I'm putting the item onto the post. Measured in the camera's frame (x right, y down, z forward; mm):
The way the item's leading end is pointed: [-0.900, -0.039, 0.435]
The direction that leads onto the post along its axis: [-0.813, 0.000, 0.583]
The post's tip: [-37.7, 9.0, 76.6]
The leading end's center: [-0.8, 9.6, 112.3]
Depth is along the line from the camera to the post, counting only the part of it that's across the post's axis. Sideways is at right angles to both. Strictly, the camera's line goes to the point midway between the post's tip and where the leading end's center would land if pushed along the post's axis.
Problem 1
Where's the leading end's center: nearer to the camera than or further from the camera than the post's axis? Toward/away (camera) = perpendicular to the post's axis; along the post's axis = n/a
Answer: Further
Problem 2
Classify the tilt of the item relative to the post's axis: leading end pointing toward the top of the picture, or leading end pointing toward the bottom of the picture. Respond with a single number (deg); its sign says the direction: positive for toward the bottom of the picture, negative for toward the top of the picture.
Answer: -1
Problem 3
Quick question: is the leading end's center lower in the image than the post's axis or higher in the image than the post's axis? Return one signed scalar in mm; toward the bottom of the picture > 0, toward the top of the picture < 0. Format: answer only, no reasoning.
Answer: -6.5
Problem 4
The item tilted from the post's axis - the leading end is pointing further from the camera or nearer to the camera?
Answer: Nearer
